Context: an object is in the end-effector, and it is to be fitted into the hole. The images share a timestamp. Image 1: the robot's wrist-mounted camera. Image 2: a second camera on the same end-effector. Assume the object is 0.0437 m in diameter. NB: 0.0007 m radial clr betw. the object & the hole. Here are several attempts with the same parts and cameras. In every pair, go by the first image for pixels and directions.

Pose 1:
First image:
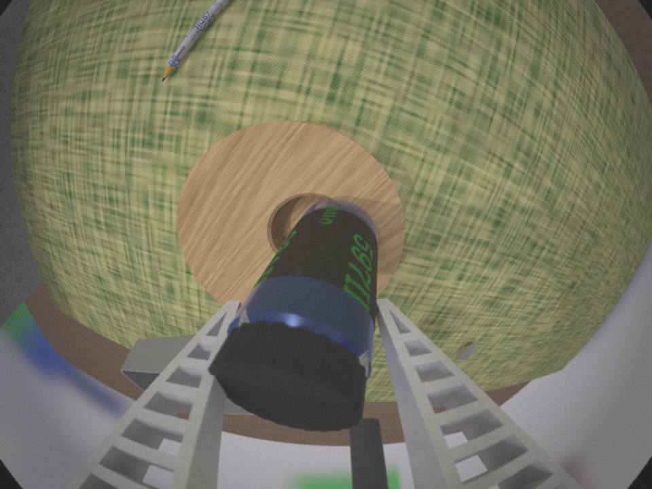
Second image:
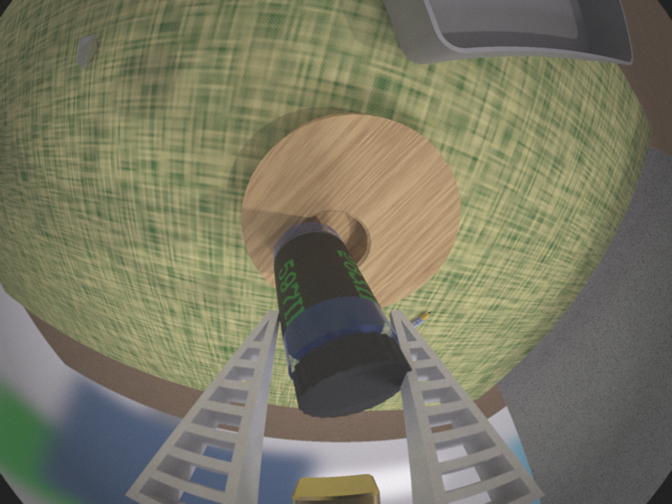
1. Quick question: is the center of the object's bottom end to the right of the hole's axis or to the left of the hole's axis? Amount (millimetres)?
right, 14.9 mm
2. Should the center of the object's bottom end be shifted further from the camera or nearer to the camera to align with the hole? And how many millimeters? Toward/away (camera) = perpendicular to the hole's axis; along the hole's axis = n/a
further, 0.9 mm
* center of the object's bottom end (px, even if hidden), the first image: (337, 236)
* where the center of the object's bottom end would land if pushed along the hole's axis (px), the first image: (336, 232)
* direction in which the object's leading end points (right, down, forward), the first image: [0.19, -0.47, 0.86]

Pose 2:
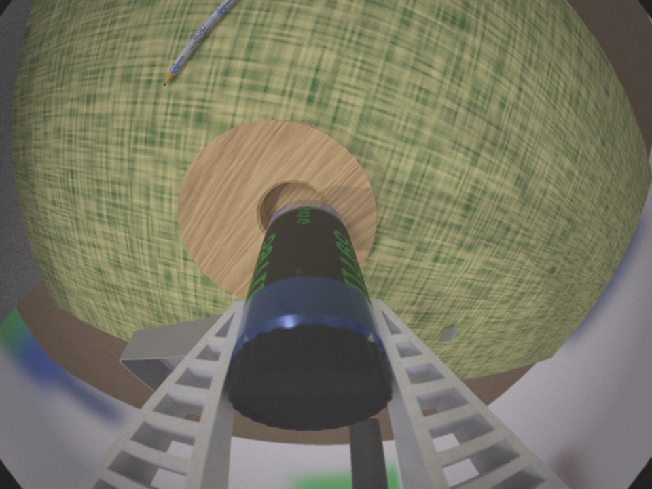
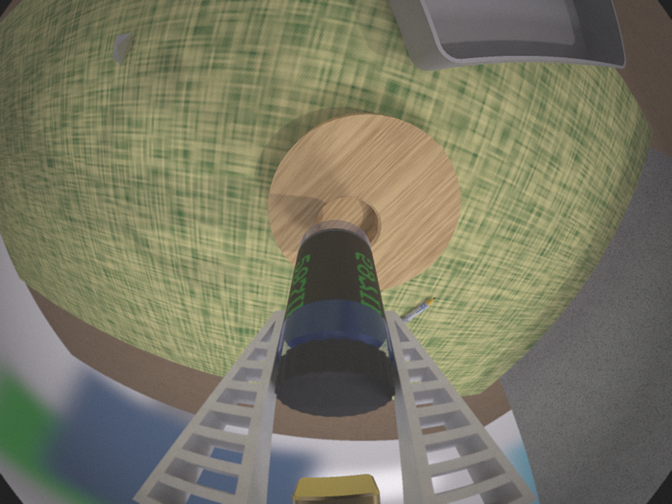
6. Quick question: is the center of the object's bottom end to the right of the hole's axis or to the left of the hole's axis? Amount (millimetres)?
right, 8.6 mm
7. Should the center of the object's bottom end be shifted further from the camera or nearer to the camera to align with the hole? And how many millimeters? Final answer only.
further, 1.0 mm
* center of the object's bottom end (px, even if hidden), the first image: (307, 236)
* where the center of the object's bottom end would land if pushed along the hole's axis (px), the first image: (307, 216)
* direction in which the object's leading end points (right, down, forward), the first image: [-0.07, -0.47, 0.88]

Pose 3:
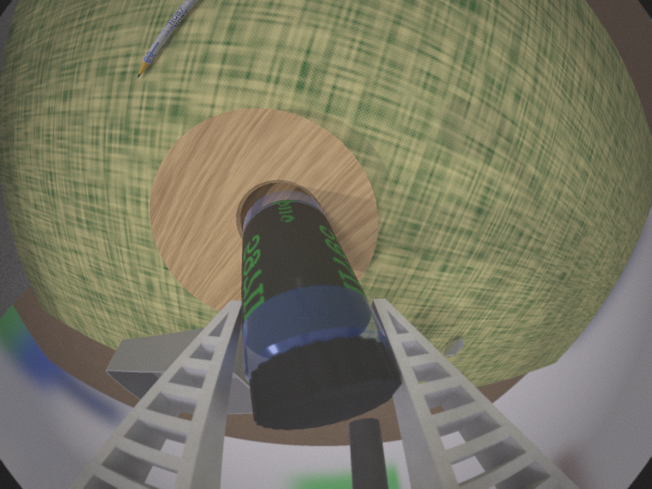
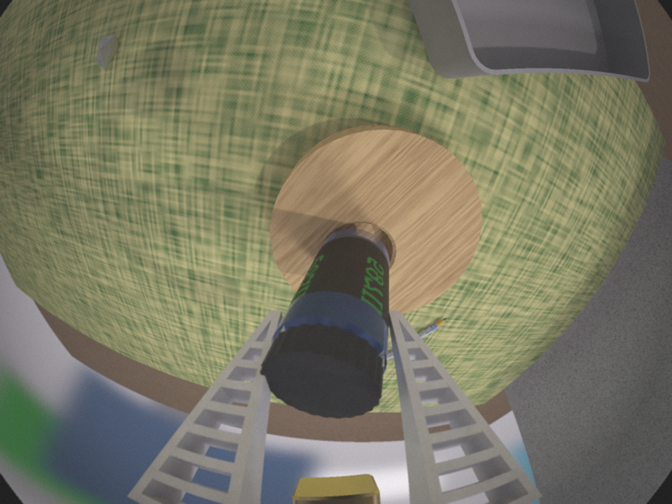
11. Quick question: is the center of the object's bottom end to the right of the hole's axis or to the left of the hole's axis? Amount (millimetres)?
right, 3.2 mm
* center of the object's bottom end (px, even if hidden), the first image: (284, 227)
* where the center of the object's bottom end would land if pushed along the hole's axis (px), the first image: (285, 223)
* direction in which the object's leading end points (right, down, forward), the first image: [-0.25, -0.56, 0.79]

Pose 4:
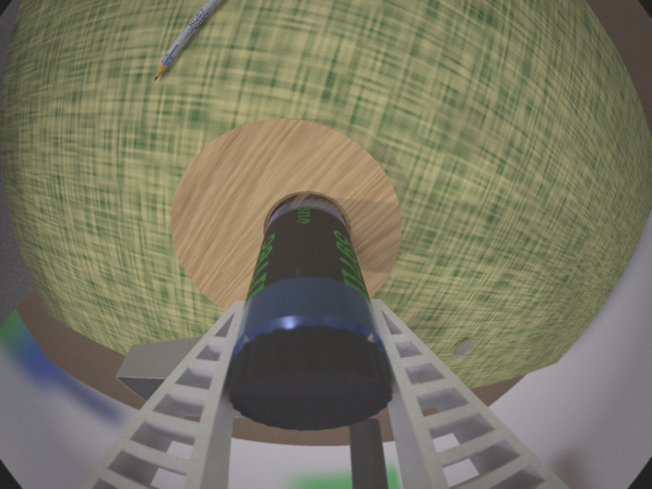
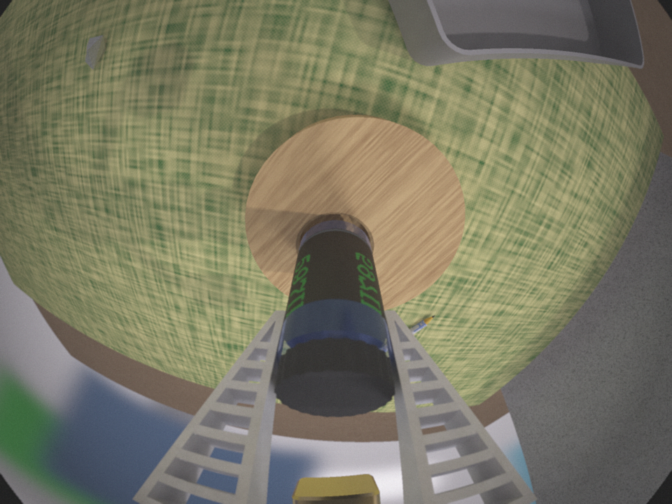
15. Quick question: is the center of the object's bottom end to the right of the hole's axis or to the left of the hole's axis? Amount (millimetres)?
left, 0.2 mm
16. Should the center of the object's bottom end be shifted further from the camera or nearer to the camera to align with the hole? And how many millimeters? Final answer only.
0.0 mm
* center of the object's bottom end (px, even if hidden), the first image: (306, 235)
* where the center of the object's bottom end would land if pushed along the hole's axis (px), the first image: (306, 233)
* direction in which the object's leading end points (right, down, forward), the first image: [-0.07, -0.48, 0.88]

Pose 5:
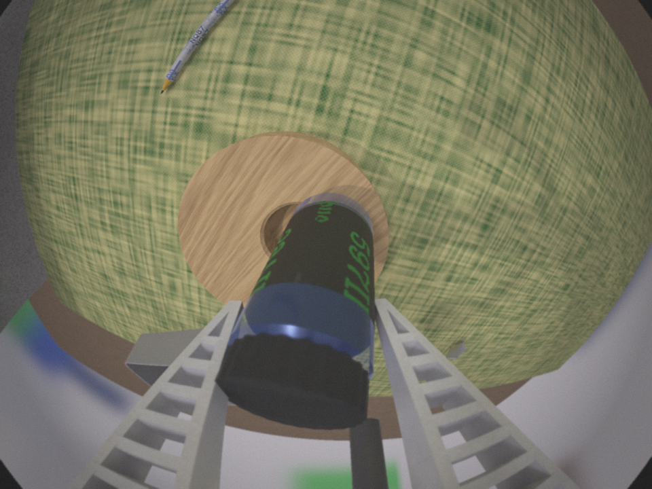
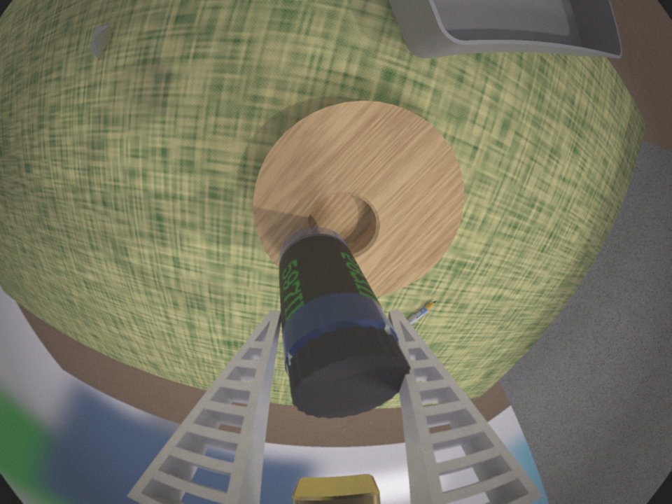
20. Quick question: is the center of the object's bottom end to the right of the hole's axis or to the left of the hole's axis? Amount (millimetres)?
right, 17.8 mm
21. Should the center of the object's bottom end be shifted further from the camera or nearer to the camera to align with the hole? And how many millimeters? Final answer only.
further, 14.5 mm
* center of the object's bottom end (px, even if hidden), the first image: (331, 229)
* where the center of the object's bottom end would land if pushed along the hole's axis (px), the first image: (330, 219)
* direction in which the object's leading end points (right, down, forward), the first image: [0.14, -0.54, 0.83]
